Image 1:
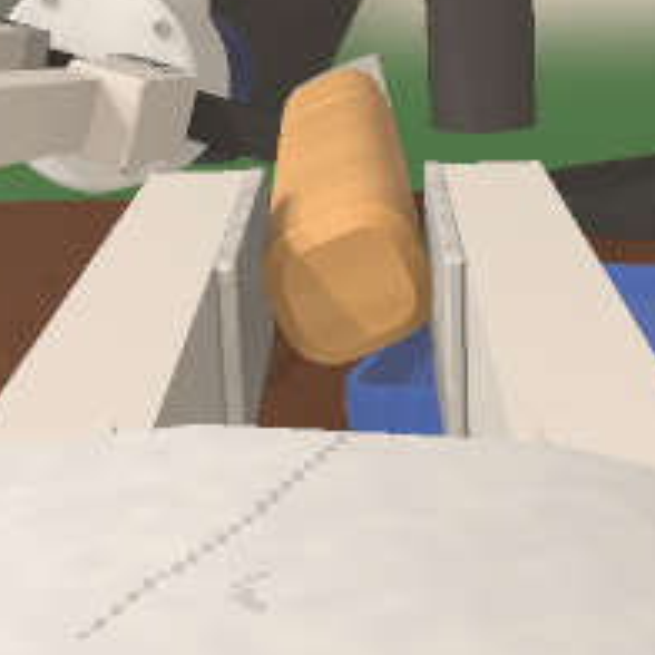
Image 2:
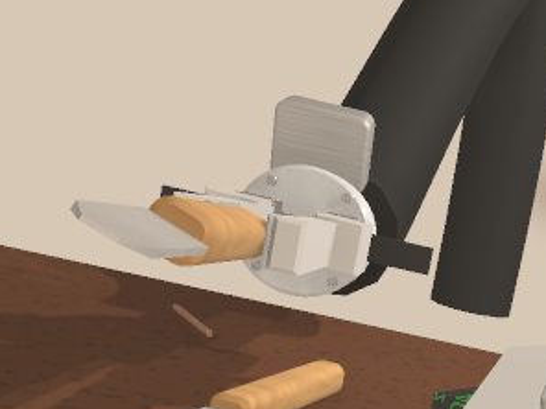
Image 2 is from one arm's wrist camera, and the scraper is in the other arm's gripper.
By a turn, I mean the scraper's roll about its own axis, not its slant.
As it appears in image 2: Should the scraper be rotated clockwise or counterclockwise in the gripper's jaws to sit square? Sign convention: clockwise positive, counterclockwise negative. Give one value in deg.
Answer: -22
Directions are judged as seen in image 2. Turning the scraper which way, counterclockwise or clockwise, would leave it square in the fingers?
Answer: counterclockwise
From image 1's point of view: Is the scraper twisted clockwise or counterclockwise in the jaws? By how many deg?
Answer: 22 degrees counterclockwise
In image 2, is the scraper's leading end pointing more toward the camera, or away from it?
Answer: toward
